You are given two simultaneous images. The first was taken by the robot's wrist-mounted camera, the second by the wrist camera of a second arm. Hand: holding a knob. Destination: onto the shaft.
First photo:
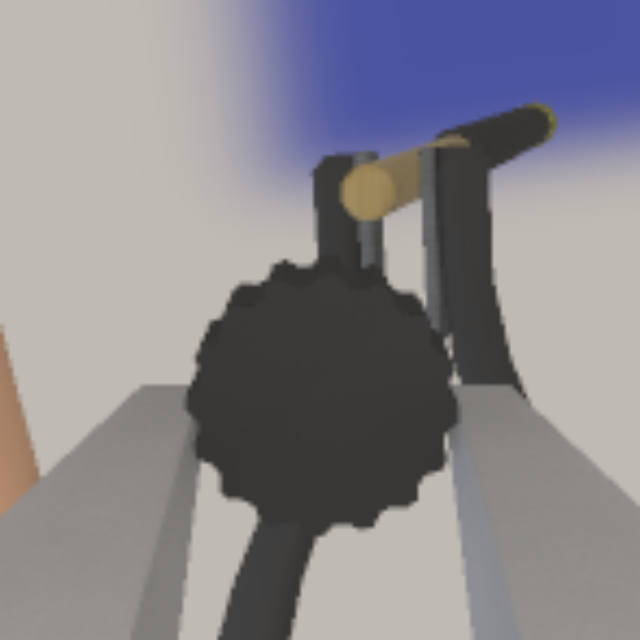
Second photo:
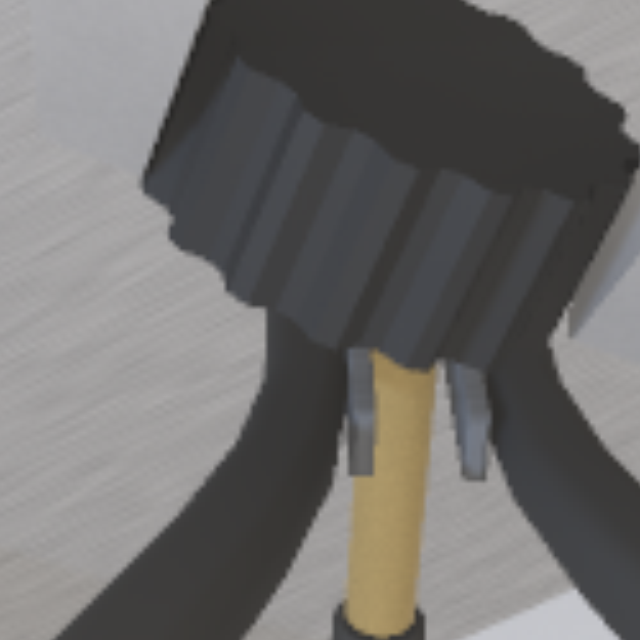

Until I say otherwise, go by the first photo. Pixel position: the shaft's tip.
(365, 193)

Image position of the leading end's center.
(323, 378)

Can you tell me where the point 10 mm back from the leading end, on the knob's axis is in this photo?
(322, 400)

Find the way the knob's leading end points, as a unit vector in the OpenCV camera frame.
[0.00, -0.31, 0.95]

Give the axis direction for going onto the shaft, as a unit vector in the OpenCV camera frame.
[0.31, -0.30, 0.90]

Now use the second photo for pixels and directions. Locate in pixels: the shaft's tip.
(416, 152)

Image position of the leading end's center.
(353, 227)

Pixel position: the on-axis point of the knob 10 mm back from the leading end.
(406, 110)

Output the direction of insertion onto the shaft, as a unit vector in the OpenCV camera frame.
[-0.04, 0.90, 0.44]

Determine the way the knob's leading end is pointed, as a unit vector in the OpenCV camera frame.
[-0.35, 0.83, 0.43]

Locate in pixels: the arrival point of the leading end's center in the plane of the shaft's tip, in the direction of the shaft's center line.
(349, 289)

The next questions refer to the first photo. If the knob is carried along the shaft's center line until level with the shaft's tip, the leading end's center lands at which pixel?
(335, 368)

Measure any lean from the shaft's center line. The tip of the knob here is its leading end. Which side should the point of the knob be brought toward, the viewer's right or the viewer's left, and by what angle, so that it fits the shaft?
The viewer's right, 18°

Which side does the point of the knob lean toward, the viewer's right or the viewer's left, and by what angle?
The viewer's left, 18°

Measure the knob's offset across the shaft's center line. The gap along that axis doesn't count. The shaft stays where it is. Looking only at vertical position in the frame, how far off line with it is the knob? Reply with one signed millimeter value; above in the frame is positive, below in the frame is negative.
-22.9 mm

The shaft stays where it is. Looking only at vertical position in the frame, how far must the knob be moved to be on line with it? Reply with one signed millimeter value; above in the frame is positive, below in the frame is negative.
+22.9 mm

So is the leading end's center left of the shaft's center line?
yes

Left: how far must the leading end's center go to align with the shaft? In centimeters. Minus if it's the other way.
-0.39
